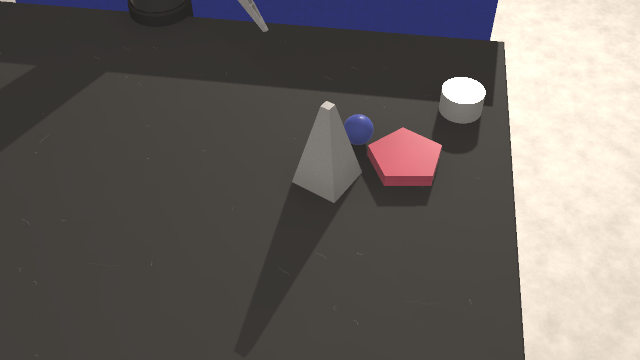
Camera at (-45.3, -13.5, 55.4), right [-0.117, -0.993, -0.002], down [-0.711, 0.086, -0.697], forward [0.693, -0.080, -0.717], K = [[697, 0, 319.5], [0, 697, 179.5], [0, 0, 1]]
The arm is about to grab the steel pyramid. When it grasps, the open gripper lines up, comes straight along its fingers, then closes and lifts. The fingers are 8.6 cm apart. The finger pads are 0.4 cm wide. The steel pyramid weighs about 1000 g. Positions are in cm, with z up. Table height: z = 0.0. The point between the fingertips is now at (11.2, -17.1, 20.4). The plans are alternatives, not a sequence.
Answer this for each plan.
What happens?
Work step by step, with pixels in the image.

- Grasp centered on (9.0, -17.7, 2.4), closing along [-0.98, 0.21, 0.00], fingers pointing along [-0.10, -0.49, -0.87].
Open fingertips: (295, 190) and (304, 135)
Their height above the table: 2.4 cm
Way in: clear.
The fingers overlap it by 0.4 cm from their tips.
They meet a corner or a slope.
That's too steep for friction to hold.
Answer: It slips out as the fingers close.

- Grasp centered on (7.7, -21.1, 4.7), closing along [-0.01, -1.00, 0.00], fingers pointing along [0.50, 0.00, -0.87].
Open fingertips: (292, 154) and (373, 148)
Their height above the table: 4.7 cm
Way in: clear.
The fingers overlap it by 2.2 cm from their tips.
They meet a corner or a slope.
That's too steep for friction to hold.
Answer: It slips out as the fingers close.
